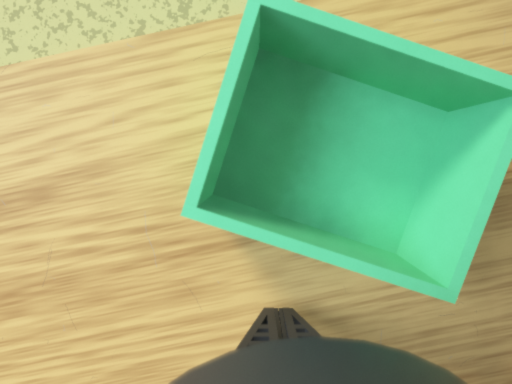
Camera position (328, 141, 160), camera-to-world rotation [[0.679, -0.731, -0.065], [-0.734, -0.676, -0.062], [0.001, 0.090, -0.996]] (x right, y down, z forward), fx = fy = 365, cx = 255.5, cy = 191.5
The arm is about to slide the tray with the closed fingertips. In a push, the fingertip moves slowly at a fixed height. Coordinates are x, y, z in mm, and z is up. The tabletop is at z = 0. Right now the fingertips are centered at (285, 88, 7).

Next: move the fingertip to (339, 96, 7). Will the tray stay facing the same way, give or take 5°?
No.
